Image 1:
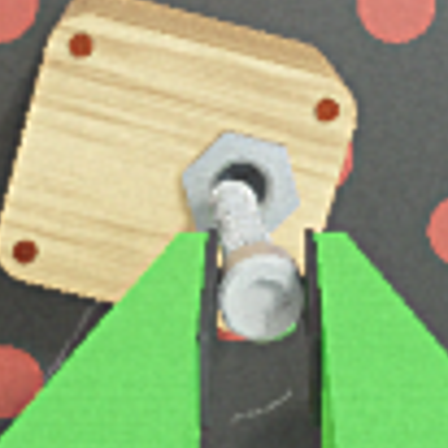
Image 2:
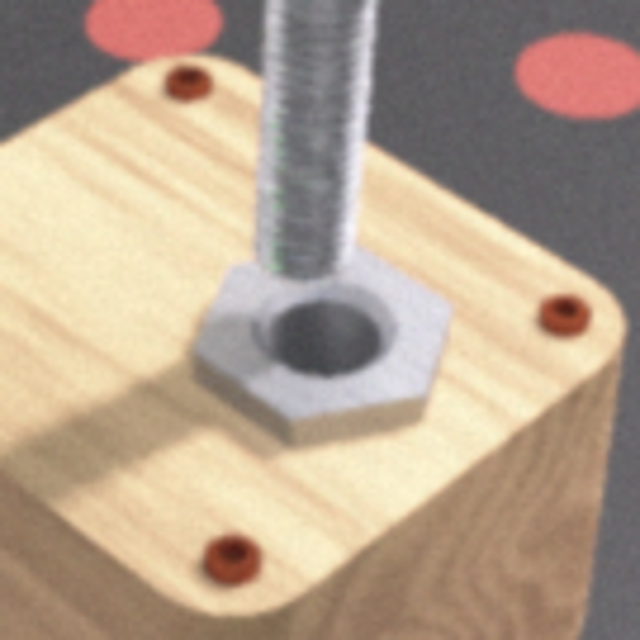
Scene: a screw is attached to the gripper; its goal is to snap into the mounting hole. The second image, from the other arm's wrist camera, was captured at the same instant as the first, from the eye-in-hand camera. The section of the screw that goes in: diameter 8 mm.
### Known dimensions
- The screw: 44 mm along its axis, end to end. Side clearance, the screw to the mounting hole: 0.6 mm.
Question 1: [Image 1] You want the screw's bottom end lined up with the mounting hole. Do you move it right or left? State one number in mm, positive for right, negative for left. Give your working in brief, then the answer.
Tip at (231, 201), mounting hole at (241, 190)
Gap along the axis ≈ 6.7 mm
Pushed straight in, it lands at (229, 190)
Its miss has a component of 12.1 px left
Scale that way ≈ 5.79 px/mm
Offset = 12.1 / 5.79 = 2.1 mm
Final answer: 2.1

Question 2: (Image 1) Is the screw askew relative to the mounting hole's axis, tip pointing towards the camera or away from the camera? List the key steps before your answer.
Tip at (231, 201)
30 mm back along its center line: (252, 265)
If it were straight, that would be at (242, 261)
The difference has a component of 5.8 px away from the camera
At about 6.56 px/mm, that's 5.8 / 6.56 = 0.9 mm
Its rear end leans asin(0.9 / 30) = 2° that way, so its tip points towards the camera
Final answer: towards

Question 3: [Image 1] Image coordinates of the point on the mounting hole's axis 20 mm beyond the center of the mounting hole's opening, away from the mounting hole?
(249, 225)

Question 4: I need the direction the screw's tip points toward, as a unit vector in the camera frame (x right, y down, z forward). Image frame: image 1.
[-0.13, -0.18, 0.98]

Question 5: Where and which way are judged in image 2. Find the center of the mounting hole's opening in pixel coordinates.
(324, 327)

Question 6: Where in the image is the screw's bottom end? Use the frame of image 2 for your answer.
(302, 254)

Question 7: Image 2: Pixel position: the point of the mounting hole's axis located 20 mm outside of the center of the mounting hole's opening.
(331, 127)

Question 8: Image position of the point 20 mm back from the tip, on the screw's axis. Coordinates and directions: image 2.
(317, 52)

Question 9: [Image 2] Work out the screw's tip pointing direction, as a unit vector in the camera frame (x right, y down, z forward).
[-0.07, 0.71, 0.70]

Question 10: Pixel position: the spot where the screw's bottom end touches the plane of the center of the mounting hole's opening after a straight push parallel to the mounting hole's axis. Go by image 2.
(300, 319)

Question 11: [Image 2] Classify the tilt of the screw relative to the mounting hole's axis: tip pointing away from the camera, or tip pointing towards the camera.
away

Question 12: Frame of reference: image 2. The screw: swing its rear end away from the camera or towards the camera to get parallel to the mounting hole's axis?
away
